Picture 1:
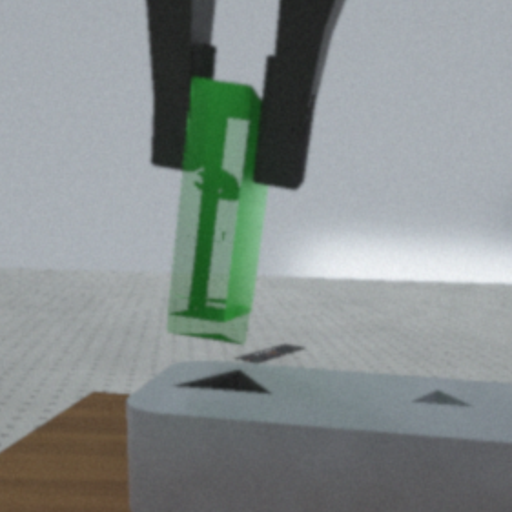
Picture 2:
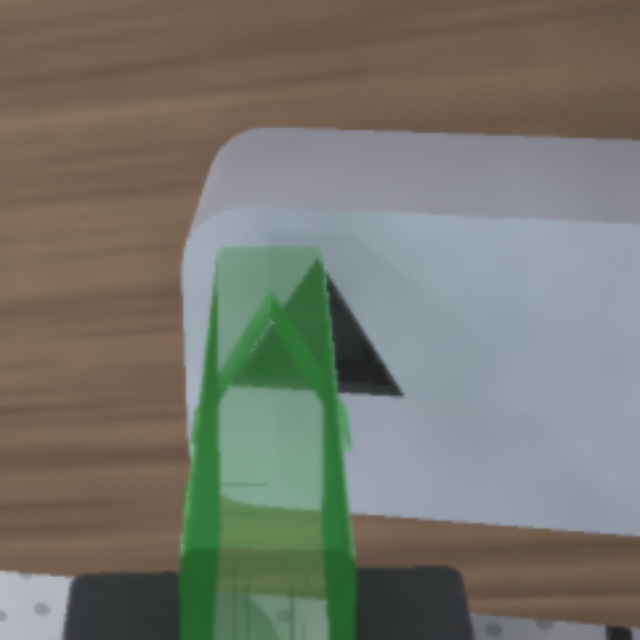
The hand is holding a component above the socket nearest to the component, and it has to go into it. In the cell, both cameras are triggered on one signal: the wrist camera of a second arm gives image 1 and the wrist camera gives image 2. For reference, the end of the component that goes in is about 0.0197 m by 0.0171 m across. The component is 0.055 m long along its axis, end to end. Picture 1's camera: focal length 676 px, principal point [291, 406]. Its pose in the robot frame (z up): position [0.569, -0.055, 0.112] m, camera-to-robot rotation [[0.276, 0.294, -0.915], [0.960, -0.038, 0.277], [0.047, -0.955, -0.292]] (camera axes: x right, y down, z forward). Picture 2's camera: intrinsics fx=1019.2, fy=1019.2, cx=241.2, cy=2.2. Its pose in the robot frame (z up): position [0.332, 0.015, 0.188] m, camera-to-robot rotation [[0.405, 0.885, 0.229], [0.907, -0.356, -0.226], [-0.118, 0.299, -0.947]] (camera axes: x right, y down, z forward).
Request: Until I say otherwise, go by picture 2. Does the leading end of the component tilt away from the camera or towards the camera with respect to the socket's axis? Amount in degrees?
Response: away, 6°
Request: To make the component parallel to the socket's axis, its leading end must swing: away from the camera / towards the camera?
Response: towards
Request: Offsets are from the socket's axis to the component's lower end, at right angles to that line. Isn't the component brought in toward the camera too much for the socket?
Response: Yes
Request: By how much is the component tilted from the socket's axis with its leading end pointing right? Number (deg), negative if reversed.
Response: -5
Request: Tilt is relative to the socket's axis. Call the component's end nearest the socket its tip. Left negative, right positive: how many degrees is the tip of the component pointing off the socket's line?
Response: -5°
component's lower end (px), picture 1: [211, 336]
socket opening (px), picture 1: [227, 382]
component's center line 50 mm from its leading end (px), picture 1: [236, 125]
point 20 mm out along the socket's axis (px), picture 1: [229, 301]
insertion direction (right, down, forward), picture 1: [-0.05, 0.96, 0.29]
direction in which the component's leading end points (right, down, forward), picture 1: [-0.14, 0.97, 0.21]
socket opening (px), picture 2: [316, 348]
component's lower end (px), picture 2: [270, 366]
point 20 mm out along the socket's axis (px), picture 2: [308, 451]
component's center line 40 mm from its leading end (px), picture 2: [269, 615]
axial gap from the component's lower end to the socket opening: 10.2 mm
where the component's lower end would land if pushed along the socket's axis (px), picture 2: [277, 319]
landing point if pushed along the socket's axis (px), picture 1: [210, 376]
